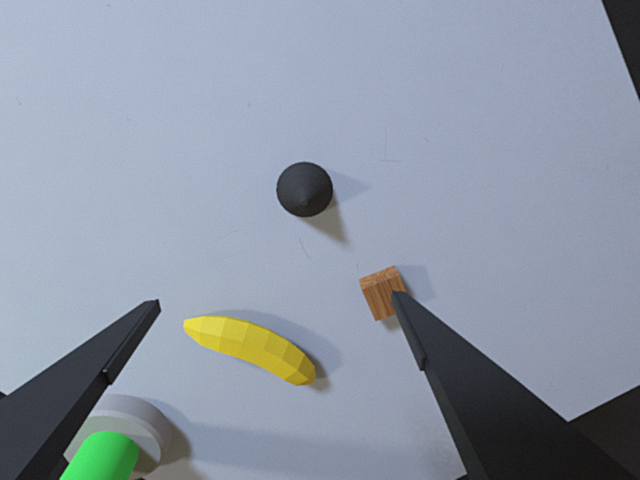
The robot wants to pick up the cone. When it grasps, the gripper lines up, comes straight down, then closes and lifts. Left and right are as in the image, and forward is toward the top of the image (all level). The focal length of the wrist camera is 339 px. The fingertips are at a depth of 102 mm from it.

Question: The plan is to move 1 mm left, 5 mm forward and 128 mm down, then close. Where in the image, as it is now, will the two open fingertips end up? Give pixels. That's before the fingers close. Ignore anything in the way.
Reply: [235, 185] and [343, 182]

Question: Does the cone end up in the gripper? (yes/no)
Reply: no

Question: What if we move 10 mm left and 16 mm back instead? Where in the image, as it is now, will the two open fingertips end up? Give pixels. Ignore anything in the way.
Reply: [135, 348] and [355, 338]

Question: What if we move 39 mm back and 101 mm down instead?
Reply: [235, 266] and [347, 262]
